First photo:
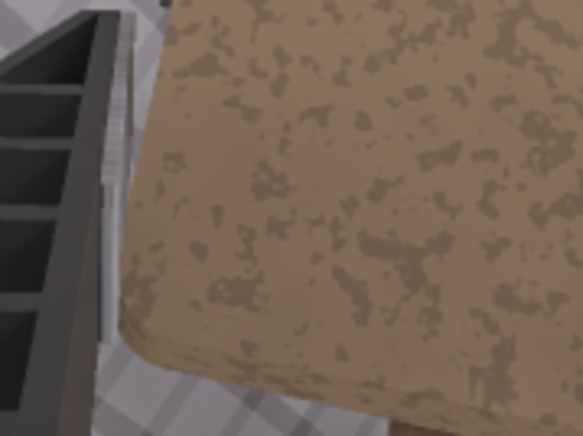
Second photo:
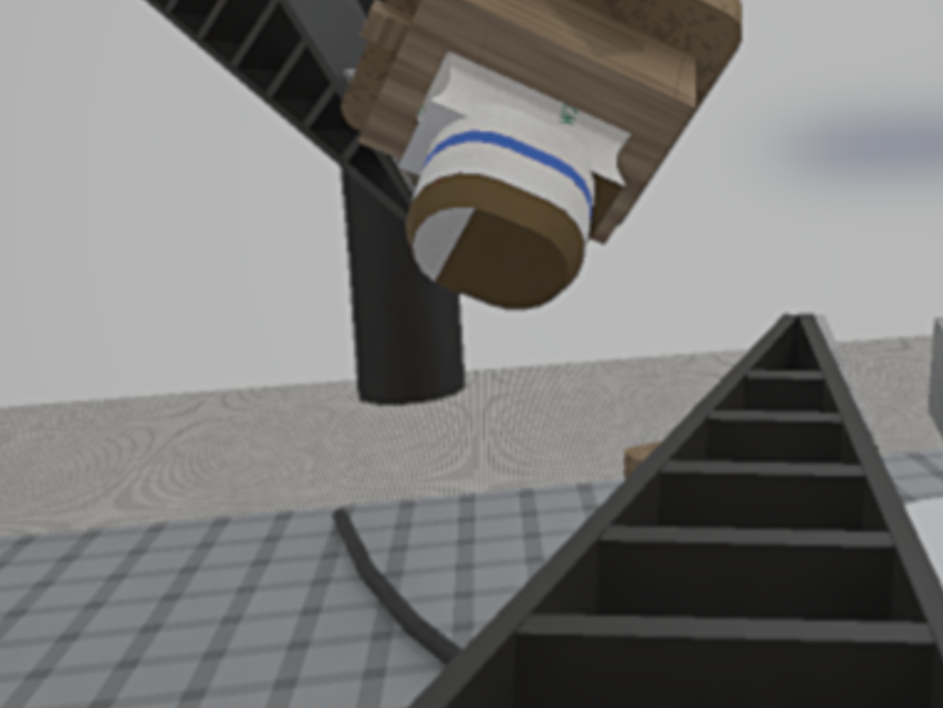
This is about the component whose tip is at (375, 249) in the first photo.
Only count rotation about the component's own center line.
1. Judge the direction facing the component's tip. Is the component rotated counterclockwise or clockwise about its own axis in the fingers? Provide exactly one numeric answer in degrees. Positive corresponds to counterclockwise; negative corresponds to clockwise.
+10
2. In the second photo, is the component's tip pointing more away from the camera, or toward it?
Toward
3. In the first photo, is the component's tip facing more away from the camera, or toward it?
Away
